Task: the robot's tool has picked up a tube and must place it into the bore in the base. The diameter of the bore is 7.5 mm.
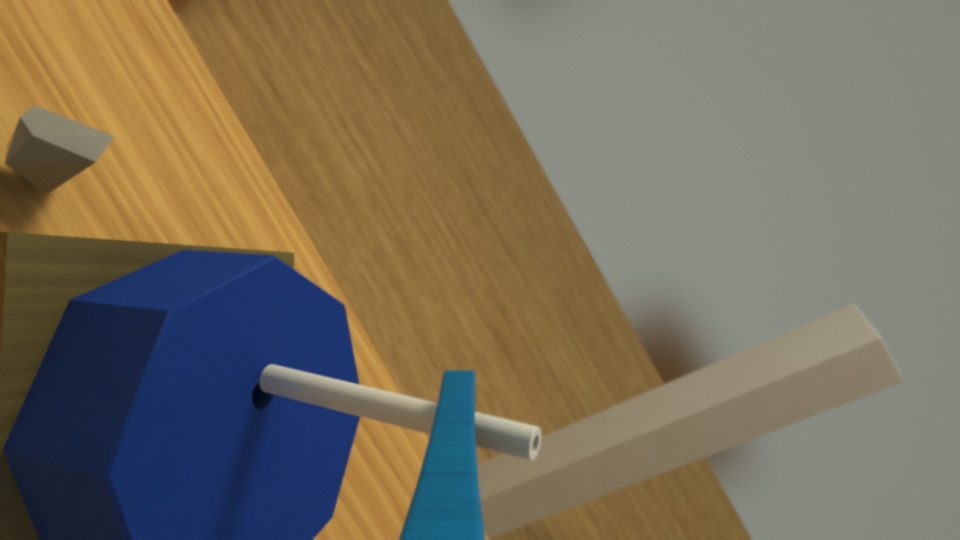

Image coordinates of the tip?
(269, 378)
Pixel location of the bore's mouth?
(263, 394)
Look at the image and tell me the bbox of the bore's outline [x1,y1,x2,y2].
[252, 380, 273, 409]
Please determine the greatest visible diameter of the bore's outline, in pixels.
30 px
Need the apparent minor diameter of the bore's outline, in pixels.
19 px
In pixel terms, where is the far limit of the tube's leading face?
(278, 379)
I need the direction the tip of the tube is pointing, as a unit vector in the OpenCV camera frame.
[-0.90, -0.13, 0.41]
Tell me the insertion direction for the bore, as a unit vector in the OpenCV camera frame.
[-0.91, -0.06, 0.40]
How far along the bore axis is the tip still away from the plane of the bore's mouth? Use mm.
0.4 mm
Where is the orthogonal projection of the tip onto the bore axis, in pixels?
(264, 395)
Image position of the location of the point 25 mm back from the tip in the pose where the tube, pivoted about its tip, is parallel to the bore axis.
(350, 390)
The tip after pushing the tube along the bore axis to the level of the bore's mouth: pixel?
(268, 378)
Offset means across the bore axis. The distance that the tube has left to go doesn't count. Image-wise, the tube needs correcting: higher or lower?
Lower
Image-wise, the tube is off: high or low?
High
